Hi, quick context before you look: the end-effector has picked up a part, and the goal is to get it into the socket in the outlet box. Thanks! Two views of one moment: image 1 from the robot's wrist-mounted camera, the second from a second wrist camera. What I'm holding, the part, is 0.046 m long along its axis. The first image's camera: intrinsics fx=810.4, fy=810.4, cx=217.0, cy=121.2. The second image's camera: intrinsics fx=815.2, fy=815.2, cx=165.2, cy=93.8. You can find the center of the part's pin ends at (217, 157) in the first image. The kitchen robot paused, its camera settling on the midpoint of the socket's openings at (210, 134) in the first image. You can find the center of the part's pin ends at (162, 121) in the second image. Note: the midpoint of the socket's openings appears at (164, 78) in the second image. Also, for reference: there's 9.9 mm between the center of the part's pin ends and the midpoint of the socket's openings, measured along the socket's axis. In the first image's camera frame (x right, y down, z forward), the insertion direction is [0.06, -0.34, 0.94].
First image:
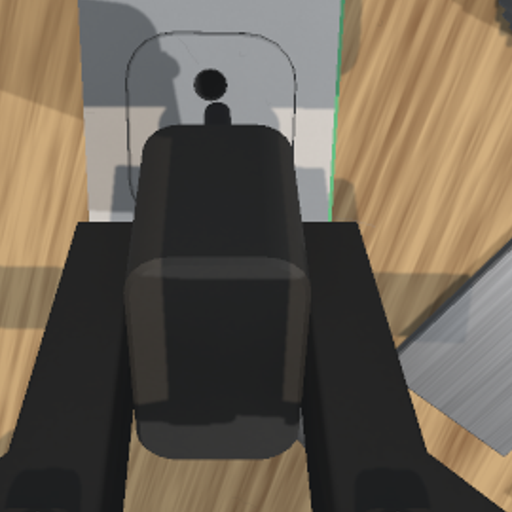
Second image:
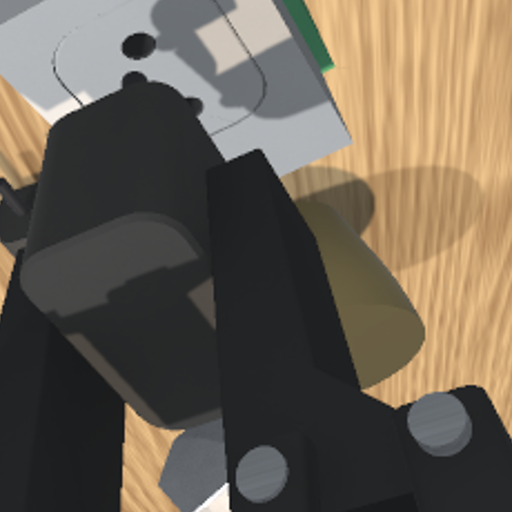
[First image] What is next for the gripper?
Tilt the part's rear end 5° to the left and 13° nearer to the camera, pivoting on its tip. Shift the part 2.0 mm to the left. Then push it straight in.

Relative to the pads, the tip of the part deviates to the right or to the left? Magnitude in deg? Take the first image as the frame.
0°
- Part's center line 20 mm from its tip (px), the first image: (217, 234)
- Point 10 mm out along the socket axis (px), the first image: (206, 154)
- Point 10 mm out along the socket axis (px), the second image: (174, 118)
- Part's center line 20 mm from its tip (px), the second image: (162, 198)
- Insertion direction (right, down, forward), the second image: [-0.17, -0.69, 0.70]
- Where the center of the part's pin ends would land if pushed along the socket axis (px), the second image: (153, 82)
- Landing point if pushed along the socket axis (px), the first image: (220, 137)

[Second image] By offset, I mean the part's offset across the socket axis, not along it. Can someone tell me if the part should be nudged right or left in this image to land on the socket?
It should be nudged right.
